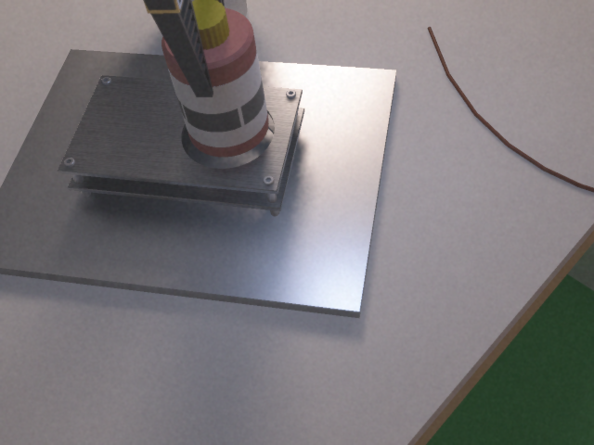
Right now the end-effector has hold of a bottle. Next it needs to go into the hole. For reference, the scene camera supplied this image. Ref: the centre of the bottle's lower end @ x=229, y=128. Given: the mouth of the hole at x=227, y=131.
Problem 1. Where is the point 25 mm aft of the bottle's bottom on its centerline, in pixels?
x=221, y=96

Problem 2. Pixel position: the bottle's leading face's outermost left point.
x=193, y=137

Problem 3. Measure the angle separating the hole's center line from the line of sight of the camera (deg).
43

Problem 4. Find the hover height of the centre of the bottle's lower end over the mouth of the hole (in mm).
1.2

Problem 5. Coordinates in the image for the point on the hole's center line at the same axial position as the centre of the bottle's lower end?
x=227, y=130

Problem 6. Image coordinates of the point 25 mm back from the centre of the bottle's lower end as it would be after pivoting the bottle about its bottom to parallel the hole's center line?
x=221, y=96

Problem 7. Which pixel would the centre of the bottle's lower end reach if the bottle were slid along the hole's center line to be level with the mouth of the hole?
x=229, y=130

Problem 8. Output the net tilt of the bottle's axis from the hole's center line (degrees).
1
